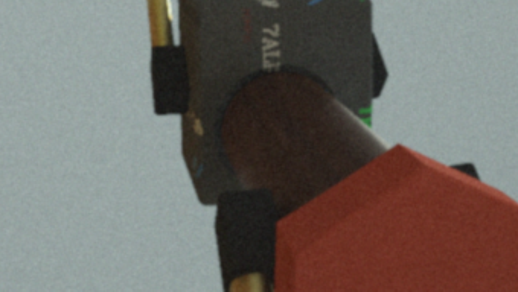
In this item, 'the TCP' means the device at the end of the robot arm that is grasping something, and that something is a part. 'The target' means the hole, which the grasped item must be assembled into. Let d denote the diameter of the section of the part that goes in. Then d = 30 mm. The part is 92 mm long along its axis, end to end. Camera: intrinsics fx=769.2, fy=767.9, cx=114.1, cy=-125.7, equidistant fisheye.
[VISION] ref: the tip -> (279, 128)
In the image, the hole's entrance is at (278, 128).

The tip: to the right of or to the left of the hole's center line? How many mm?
left, 0.6 mm
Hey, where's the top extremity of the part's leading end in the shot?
(281, 72)
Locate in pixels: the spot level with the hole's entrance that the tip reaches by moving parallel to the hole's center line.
(276, 125)
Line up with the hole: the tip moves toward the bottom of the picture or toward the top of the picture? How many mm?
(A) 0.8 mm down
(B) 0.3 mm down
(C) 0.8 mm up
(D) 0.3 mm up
A
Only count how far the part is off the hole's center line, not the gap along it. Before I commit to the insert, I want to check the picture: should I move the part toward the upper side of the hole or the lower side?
Move it toward the lower side in the picture.
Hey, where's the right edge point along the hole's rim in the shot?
(333, 124)
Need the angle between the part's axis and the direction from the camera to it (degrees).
21.4 degrees
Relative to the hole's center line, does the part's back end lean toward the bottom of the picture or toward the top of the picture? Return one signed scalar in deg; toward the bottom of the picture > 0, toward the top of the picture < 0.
1.1
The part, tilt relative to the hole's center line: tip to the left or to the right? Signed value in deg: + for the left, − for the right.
-0.4
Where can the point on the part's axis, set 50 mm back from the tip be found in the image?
(335, 199)
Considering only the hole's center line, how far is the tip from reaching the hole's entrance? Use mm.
3.3 mm
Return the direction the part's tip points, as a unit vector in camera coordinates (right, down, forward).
[-0.02, 0.03, 1.00]
